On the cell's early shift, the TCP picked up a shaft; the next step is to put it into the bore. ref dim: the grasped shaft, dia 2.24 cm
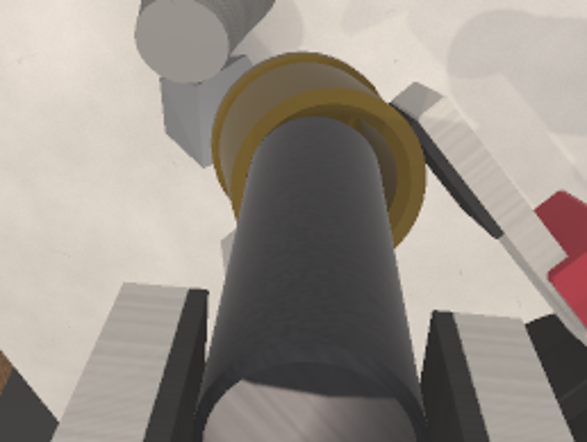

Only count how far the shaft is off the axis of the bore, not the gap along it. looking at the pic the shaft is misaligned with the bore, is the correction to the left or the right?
to the right

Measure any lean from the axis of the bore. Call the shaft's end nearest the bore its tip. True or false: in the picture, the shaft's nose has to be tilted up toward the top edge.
False

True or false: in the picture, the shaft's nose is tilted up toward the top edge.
True

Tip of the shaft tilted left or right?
Right

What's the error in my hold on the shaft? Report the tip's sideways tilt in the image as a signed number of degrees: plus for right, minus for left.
10.0°

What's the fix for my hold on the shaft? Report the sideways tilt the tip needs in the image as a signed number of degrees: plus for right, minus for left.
-10.0°

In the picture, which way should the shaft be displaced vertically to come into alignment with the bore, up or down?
Down

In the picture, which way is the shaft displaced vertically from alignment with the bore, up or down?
Up

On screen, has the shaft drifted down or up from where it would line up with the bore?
Up
